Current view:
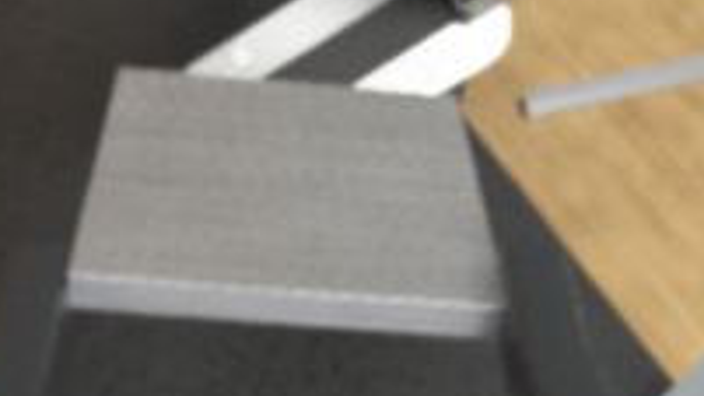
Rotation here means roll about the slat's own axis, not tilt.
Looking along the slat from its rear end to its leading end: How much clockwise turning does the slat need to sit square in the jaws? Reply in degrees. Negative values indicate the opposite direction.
-5

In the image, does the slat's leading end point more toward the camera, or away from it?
away
